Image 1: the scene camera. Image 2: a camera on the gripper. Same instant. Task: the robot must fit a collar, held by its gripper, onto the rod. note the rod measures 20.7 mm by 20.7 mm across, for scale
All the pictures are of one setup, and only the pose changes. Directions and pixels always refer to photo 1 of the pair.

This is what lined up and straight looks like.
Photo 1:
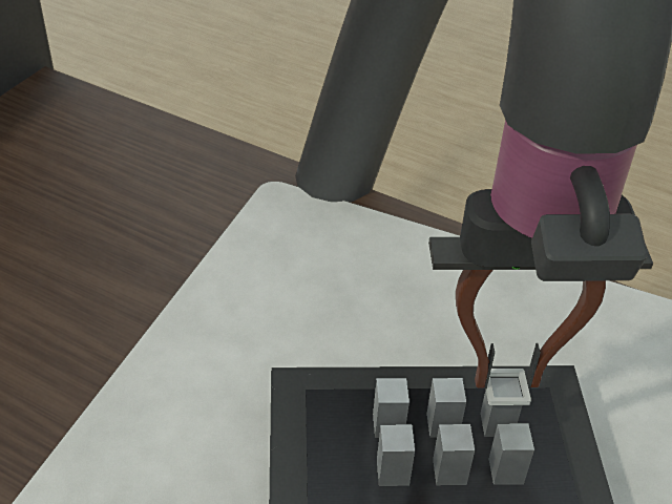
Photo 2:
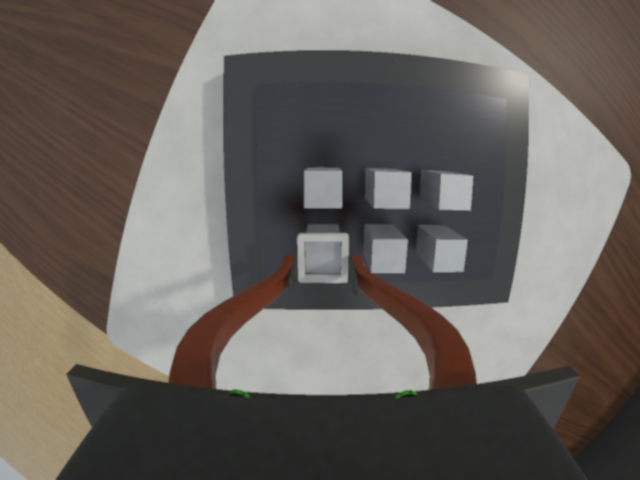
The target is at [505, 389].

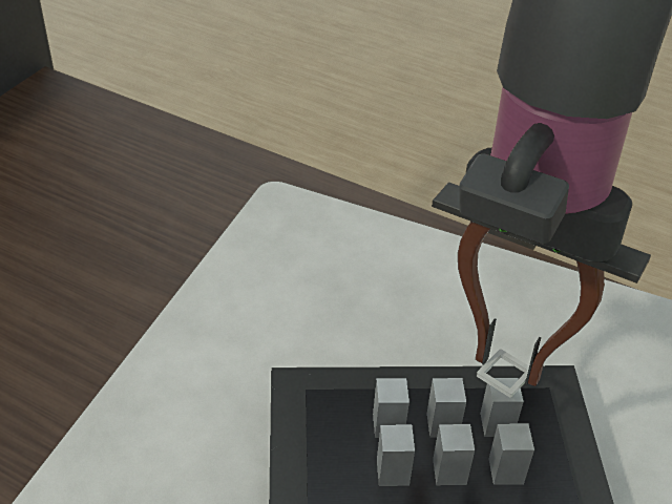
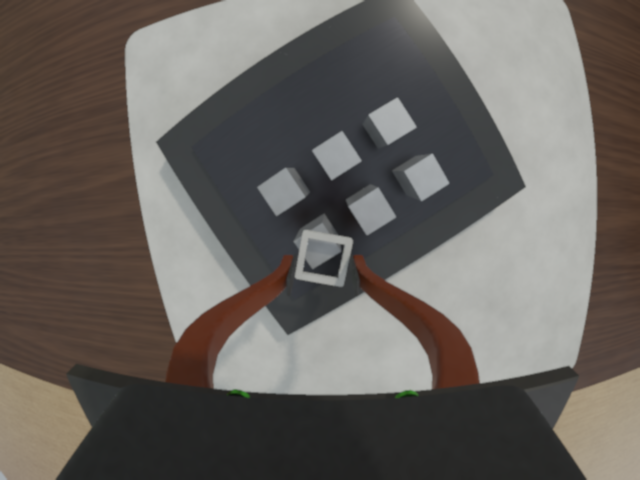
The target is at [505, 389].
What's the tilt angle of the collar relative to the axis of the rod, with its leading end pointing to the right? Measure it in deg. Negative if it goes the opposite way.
1.7
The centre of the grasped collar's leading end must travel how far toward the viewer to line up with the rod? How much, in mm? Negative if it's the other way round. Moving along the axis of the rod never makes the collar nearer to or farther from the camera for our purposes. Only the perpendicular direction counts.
5.2
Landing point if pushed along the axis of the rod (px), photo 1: [502, 382]
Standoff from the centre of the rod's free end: 8.8 mm

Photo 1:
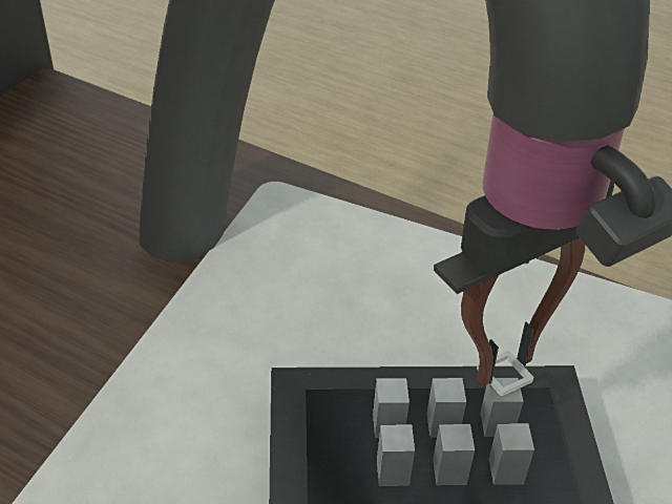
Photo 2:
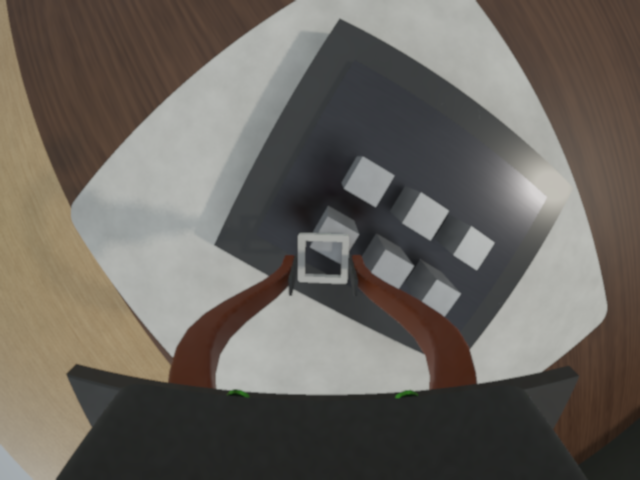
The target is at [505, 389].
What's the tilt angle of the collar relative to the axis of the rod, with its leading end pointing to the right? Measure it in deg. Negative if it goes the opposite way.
-2.1
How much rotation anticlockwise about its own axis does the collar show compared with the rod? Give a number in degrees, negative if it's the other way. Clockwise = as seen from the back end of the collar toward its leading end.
28.5
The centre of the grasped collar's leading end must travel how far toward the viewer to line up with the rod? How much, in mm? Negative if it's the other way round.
10.9
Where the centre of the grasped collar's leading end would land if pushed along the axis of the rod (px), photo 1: [504, 376]
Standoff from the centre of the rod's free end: 1.8 mm

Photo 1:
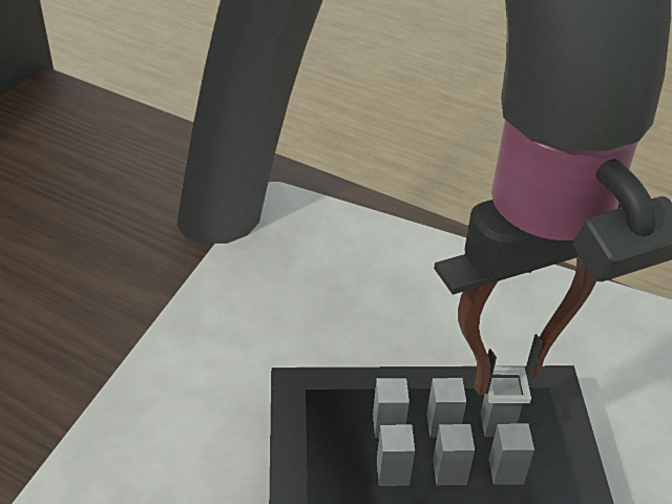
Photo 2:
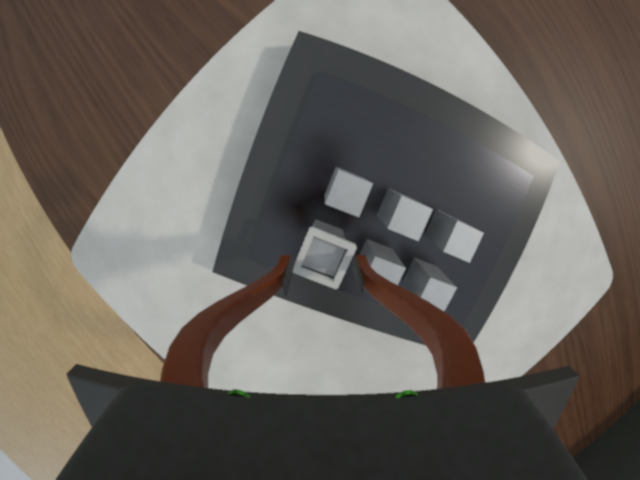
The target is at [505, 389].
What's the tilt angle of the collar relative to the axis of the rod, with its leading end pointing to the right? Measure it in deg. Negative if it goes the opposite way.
0.0
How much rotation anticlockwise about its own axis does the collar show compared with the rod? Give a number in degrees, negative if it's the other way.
-1.2
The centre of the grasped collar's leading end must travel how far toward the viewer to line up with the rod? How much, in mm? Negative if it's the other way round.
-0.1
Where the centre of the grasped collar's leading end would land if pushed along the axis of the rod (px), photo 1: [505, 389]
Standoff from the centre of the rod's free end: 3.2 mm

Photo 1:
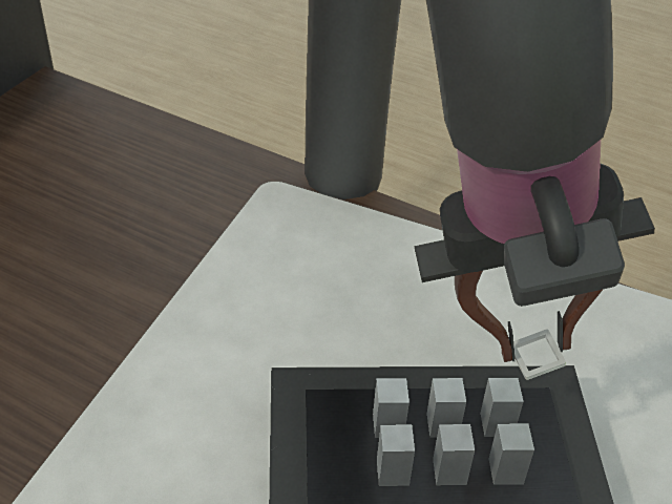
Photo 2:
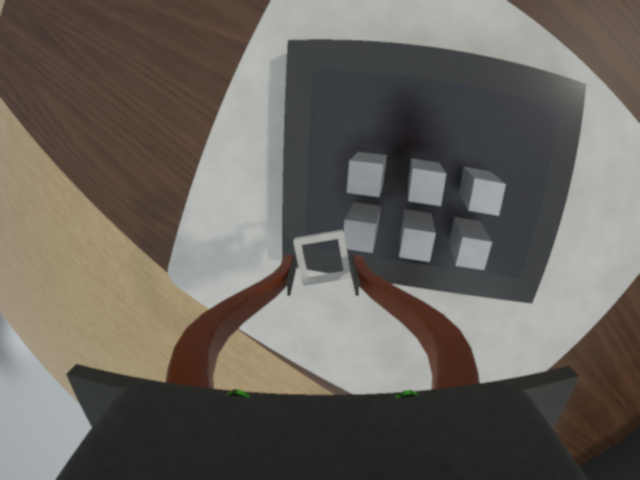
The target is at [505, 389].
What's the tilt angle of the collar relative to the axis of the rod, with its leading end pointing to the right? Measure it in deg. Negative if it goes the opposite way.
8.9
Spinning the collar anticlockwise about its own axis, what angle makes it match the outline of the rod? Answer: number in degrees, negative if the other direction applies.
-14.3
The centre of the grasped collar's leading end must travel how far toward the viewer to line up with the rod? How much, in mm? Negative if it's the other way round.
7.7
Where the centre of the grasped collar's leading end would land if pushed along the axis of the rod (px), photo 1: [528, 387]
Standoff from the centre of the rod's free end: 33.4 mm

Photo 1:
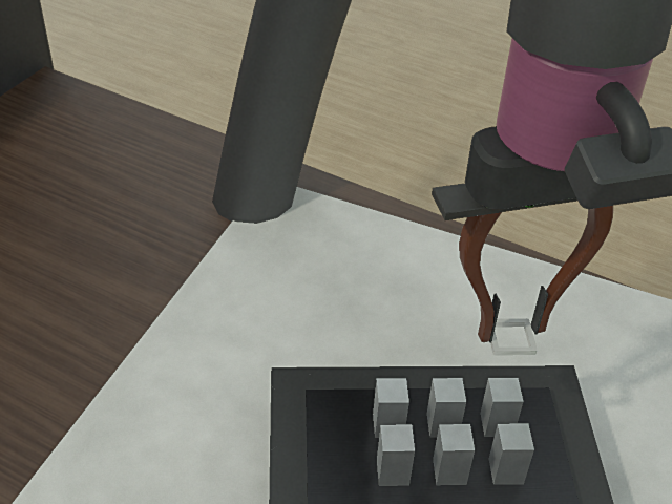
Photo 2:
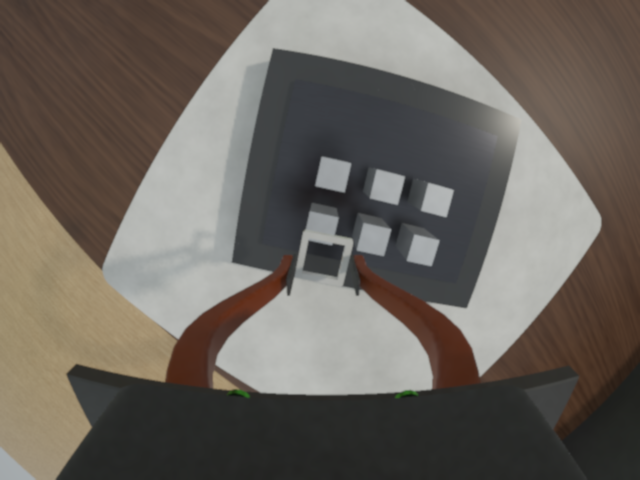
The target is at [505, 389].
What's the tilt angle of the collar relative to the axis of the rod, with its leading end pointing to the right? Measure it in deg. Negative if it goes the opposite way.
0.0
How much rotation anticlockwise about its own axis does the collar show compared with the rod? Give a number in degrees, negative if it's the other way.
0.7
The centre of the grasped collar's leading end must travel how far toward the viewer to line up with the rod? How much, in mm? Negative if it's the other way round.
4.4
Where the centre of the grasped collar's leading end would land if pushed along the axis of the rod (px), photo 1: [500, 383]
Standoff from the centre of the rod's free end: 46.1 mm
